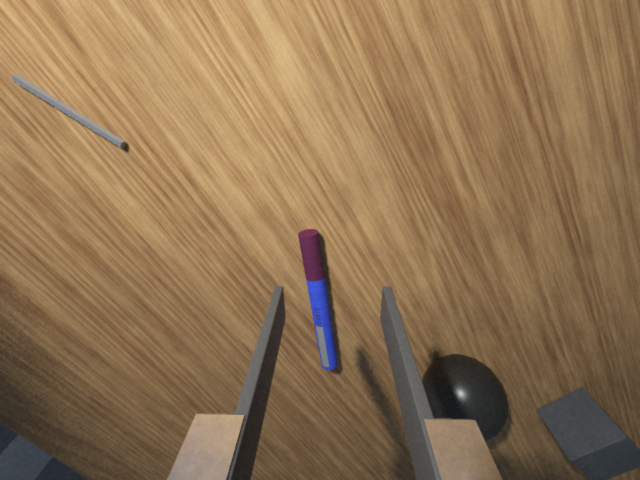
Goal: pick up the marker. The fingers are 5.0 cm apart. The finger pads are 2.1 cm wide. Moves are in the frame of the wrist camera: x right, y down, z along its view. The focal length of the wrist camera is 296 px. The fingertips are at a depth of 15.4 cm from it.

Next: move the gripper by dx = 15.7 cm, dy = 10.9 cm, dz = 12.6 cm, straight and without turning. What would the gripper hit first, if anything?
The ball
